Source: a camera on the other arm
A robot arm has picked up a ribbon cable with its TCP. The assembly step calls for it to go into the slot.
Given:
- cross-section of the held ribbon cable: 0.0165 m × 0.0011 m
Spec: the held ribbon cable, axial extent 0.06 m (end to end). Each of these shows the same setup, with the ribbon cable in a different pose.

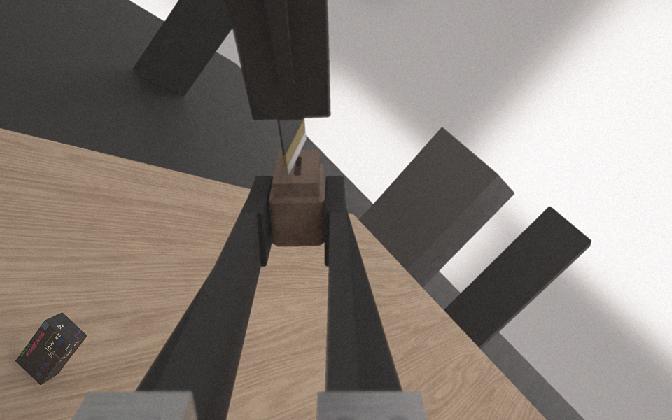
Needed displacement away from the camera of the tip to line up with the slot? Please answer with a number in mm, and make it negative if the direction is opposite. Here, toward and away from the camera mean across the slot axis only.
6.9

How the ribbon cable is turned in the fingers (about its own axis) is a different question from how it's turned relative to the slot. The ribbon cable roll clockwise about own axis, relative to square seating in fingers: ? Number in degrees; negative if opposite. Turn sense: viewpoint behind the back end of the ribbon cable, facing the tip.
21

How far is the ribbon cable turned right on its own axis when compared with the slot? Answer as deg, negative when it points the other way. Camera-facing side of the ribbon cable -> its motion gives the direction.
-21

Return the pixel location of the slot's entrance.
(297, 165)

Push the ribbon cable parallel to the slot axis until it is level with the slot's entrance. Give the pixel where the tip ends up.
(296, 173)

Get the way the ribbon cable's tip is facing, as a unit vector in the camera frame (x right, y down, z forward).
[0.01, 0.55, 0.84]

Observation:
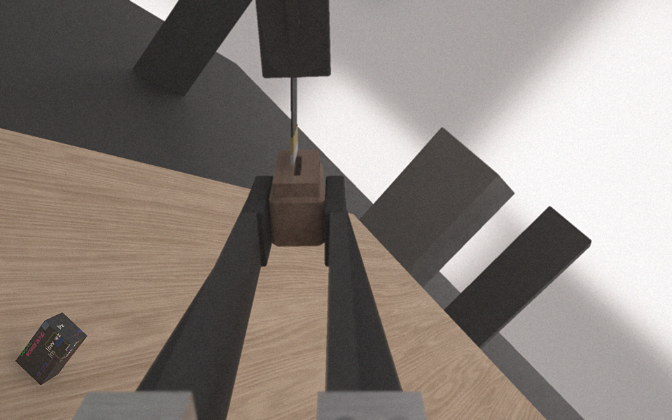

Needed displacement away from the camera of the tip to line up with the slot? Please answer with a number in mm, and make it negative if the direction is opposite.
-3.3

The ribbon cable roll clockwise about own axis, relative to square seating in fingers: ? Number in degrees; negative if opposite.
3

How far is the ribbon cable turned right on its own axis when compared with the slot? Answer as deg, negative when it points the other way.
-3

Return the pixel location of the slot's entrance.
(297, 165)

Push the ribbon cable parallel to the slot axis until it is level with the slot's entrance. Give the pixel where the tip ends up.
(294, 161)

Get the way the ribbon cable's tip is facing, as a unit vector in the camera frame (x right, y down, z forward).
[-0.03, 0.89, 0.45]

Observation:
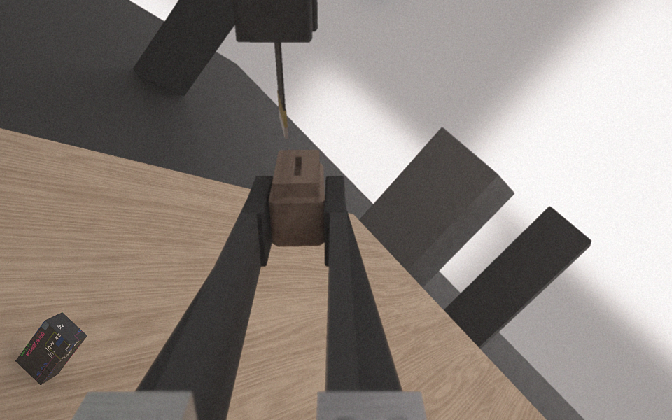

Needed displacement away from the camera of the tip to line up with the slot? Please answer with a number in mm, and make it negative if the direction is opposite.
-3.2

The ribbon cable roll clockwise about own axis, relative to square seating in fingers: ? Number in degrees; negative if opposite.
-14

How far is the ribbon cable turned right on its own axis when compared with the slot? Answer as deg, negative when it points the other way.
10

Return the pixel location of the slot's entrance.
(297, 165)

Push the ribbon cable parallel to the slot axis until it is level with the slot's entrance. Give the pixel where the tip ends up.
(285, 162)

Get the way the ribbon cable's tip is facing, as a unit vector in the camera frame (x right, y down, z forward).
[0.00, 0.79, 0.61]

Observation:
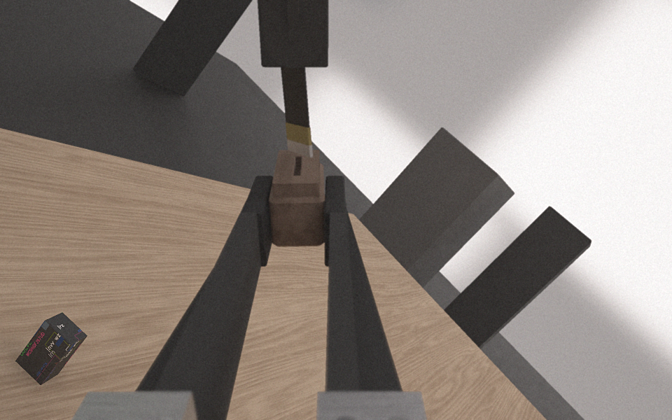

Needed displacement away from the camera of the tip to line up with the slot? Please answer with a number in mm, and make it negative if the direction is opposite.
-1.4

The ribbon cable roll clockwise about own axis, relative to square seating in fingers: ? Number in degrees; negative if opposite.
-31

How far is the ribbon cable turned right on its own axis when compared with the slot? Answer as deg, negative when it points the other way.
30

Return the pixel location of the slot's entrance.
(297, 165)

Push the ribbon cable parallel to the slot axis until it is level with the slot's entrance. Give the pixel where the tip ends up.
(300, 163)

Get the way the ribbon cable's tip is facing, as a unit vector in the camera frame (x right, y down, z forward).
[0.06, 0.94, 0.33]

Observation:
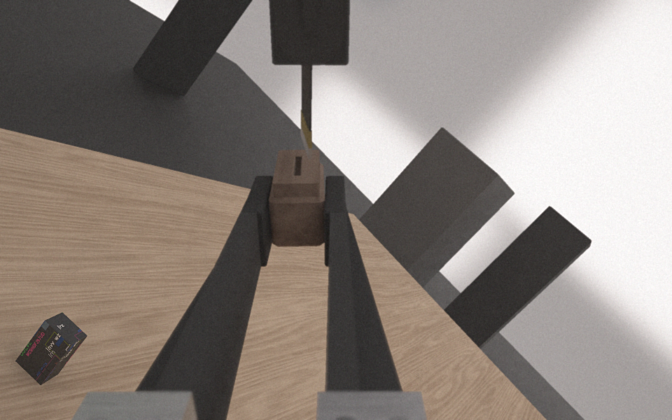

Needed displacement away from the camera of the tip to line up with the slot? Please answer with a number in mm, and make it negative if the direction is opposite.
3.5

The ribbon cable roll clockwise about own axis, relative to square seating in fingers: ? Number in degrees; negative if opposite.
-11

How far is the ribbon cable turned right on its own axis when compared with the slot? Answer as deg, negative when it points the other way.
10

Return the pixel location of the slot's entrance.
(297, 165)

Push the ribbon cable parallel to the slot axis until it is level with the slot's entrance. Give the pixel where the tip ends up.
(306, 168)

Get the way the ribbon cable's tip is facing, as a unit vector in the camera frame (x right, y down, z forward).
[-0.04, 0.81, 0.59]

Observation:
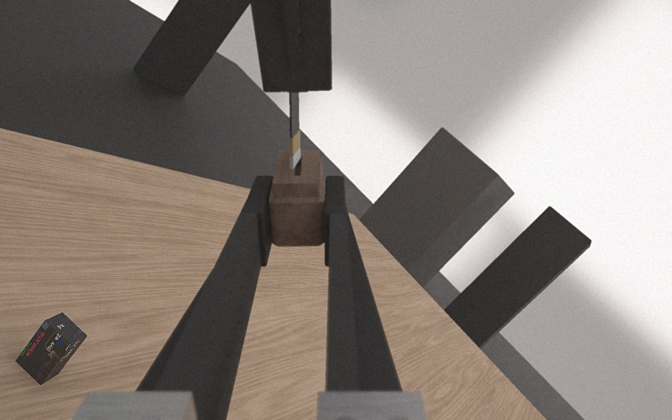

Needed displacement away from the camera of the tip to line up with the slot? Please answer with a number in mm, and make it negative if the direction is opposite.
5.9

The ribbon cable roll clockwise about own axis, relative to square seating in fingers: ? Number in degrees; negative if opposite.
7

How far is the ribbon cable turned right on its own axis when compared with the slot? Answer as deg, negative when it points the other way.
-6

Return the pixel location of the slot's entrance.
(297, 165)

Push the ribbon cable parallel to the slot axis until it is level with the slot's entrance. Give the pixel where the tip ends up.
(295, 171)

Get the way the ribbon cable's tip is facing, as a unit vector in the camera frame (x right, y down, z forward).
[-0.01, 0.95, 0.32]

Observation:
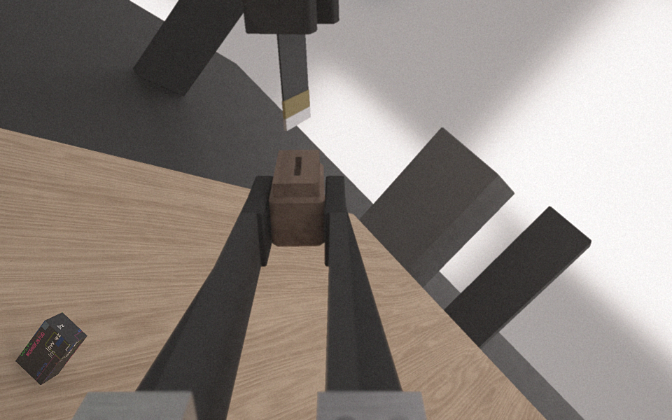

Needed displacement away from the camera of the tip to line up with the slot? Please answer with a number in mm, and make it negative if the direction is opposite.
-4.6

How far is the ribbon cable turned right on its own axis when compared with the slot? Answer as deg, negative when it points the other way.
-28

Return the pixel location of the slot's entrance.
(297, 165)

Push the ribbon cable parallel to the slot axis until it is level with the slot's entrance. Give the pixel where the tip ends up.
(299, 160)

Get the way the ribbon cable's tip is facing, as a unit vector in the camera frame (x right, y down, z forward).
[0.03, 0.88, 0.47]

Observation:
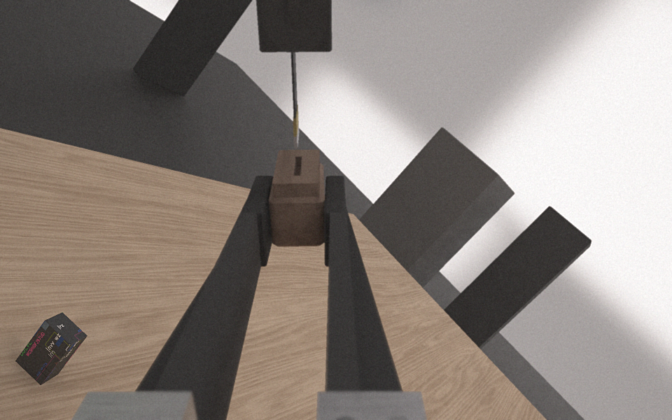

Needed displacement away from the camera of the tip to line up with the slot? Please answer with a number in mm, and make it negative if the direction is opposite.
0.0

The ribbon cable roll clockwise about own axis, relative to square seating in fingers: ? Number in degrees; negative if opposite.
0

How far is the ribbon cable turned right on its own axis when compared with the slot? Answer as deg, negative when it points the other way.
0

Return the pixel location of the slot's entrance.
(297, 165)

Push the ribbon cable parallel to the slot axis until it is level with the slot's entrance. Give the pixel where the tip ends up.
(297, 165)

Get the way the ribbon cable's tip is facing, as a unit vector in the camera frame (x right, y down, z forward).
[0.00, 0.89, 0.47]
